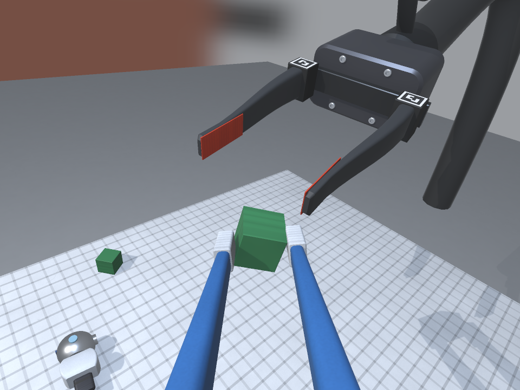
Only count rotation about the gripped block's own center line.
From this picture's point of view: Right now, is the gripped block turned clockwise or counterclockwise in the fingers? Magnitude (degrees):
clockwise, 20°

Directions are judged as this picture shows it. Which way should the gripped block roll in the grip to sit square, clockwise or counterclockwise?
counterclockwise

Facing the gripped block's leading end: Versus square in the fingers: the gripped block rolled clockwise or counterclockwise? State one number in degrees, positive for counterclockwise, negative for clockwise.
20

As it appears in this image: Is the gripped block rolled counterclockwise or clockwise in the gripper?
clockwise

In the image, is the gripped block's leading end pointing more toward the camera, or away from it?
away
